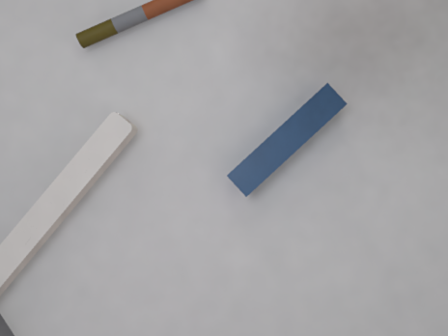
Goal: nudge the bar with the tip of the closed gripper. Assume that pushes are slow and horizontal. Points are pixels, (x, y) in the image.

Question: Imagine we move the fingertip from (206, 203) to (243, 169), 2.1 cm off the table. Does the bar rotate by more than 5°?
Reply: No
